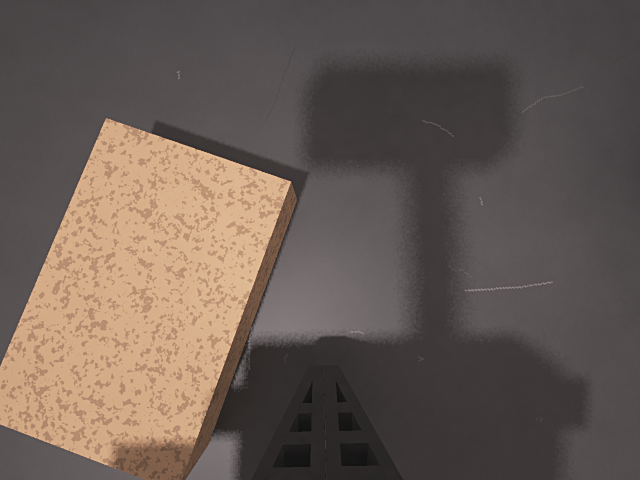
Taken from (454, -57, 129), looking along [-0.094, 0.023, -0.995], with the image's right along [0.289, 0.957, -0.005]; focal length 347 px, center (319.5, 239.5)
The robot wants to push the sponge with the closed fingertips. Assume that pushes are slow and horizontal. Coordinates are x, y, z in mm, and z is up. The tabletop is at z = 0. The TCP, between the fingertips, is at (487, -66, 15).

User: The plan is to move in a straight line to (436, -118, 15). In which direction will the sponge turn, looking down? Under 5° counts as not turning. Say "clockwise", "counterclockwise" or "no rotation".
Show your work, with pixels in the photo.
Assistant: The push goes from (324, 383) to (126, 276).
In the photo, it goes mostly left.
The center of mass is at (160, 292).
The push's line passes through the center of mass.
Pushing left, through the center of mass, slides it with almost no turn.
Answer: no rotation
